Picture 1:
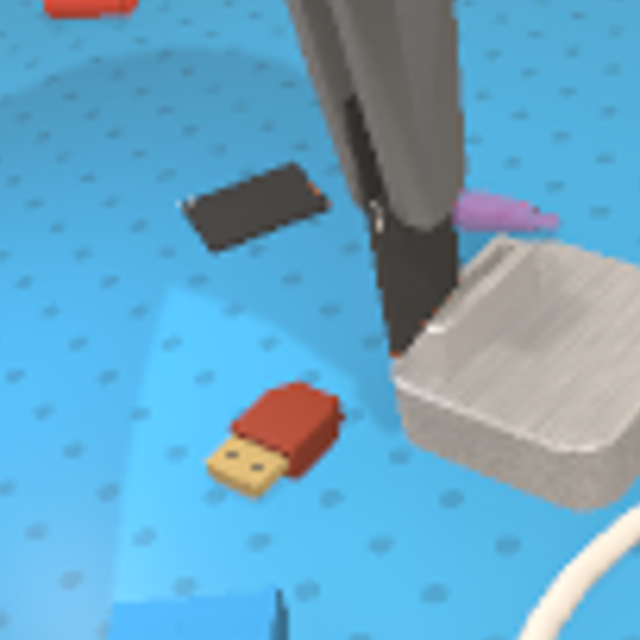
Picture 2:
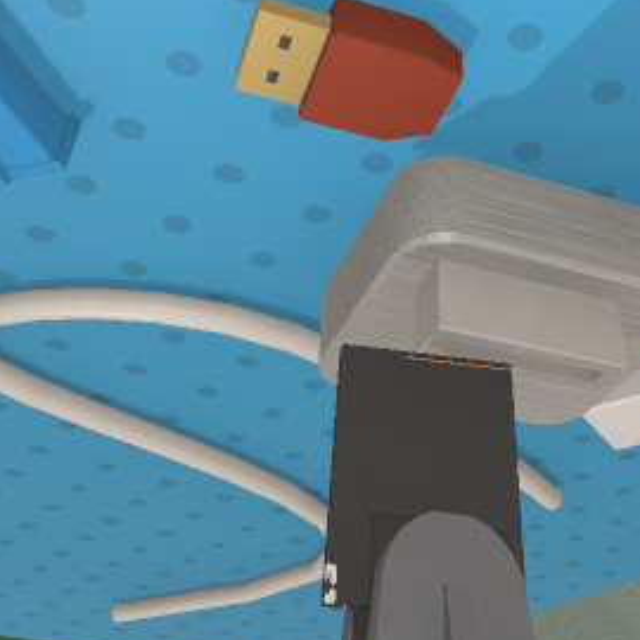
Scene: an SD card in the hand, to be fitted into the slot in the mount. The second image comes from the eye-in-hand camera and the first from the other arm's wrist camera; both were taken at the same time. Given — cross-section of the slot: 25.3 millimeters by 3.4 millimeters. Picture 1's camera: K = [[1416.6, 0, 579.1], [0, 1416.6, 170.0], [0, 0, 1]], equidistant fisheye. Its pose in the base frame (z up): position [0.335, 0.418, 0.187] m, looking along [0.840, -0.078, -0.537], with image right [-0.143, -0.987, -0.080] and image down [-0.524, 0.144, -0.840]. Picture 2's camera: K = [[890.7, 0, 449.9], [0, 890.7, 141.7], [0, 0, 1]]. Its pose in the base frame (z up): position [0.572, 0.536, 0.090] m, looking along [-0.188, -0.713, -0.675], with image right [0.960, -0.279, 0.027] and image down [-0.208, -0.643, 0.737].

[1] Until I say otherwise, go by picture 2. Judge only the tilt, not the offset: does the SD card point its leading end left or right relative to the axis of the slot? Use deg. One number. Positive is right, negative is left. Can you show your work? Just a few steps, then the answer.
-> Leading end at [426, 356]
20 mm back along its center line: [426, 504]
If it were straight, that would be at [428, 502]
The difference has a component of 2.4 px left
At about 8.08 px/mm, that's 2.4 / 8.08 = 0.3 mm
Its back end leans asin(0.3 / 20) = 1° that way, so its leading end points right
=> 1
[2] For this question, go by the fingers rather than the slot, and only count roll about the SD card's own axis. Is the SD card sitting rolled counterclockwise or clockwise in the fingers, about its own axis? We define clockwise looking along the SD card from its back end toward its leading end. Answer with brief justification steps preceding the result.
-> Across its leading end, its midline runs from [341, 346] to [509, 366]
Square in the fingers, that would run from [344, 340] to [504, 372]
So it's rolled about 9° counterclockwise
=> Counterclockwise
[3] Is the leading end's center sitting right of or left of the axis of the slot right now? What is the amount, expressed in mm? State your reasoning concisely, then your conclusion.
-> Leading end at [426, 356], slot at [523, 362]
Gap along the axis ≈ 1.7 mm
Pushed straight in, it lands at [426, 346]
Its miss has a component of 96.1 px left
Scale that way ≈ 7.04 px/mm
Offset = 96.1 / 7.04 = 13.7 mm
=> Left, 13.7 mm
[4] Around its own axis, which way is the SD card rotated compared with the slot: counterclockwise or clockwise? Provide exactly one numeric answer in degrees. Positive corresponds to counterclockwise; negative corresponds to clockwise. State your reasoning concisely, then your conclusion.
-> Across its leading end, its midline runs from [341, 346] to [509, 366]
Matched to the slot, that would run from [344, 340] to [504, 372]
So it's rolled about 9° counterclockwise
=> 9
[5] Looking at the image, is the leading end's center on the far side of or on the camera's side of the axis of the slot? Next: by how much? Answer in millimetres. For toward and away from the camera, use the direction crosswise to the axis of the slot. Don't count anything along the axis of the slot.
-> Camera's side, 5.9 mm
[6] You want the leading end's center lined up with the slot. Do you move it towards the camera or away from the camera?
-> Away
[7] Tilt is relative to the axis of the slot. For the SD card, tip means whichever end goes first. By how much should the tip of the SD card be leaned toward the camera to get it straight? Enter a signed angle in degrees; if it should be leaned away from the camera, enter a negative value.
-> -2°
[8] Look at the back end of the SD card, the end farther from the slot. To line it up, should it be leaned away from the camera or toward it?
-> Toward it
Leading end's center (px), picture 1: [427, 318]
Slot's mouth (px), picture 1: [472, 280]
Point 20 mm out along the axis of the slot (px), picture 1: [458, 192]
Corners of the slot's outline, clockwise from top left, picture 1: [424, 314], [502, 242], [516, 247], [439, 319]
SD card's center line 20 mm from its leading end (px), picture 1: [414, 229]
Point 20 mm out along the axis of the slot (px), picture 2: [536, 502]
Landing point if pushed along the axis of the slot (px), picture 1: [429, 325]
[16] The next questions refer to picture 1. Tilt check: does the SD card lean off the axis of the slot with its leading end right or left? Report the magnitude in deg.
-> Left, 1 degree
